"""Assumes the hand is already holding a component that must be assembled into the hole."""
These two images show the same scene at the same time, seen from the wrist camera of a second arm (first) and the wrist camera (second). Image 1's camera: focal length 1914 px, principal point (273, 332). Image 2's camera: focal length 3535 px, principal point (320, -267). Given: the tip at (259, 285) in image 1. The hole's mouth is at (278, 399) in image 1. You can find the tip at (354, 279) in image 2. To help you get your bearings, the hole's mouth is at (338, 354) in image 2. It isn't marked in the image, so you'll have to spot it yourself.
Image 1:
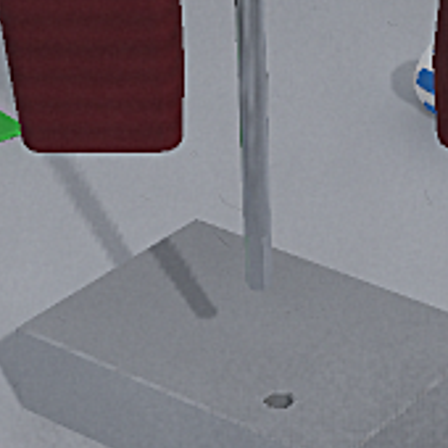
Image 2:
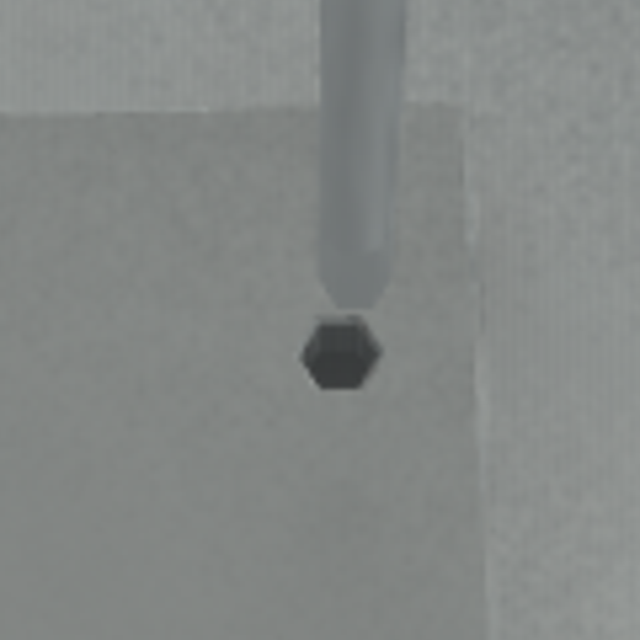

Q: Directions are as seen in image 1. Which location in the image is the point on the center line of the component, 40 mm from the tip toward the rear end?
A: (251, 55)
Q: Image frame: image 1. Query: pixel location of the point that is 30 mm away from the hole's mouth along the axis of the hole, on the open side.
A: (279, 242)
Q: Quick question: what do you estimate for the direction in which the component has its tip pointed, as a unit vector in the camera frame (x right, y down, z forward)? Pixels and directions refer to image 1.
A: [0.03, 0.86, 0.51]
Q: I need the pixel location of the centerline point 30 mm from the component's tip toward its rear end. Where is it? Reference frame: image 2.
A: (361, 78)
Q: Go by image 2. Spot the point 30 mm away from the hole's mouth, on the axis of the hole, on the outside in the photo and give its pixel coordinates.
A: (341, 166)
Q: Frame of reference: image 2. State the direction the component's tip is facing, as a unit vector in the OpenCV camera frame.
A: [0.00, 0.49, 0.87]
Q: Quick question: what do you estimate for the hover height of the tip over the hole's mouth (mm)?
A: 21.2 mm
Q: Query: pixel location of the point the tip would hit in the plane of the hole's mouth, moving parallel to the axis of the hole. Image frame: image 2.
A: (351, 403)
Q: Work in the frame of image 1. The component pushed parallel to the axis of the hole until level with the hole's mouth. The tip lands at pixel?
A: (259, 394)
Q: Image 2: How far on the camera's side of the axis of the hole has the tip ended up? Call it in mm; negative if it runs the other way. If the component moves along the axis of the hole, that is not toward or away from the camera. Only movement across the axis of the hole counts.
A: 3.4
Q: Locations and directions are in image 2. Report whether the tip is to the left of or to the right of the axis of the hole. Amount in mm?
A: right, 0.9 mm
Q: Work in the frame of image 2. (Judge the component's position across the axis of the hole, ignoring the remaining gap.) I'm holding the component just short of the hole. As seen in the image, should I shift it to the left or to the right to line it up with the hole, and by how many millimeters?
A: To the left, 0.9 mm
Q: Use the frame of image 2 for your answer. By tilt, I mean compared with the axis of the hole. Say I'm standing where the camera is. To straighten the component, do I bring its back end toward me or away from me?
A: Away
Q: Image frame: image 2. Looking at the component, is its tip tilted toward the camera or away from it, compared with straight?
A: away
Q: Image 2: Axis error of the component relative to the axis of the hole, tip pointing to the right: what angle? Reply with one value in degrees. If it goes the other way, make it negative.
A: 0
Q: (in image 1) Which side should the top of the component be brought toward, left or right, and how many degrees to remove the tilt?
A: Right, 2°
